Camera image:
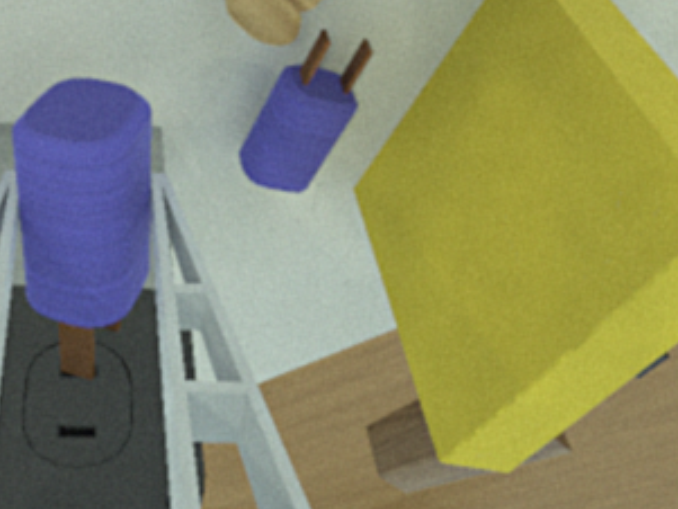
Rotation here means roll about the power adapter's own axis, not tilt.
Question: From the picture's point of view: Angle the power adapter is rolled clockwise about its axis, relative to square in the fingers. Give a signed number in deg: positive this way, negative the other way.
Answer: +23
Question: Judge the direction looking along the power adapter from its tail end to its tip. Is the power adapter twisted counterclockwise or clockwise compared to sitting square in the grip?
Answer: clockwise
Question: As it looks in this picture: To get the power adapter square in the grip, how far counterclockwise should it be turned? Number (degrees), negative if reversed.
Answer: +23
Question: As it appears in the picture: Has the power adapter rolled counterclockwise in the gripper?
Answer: no
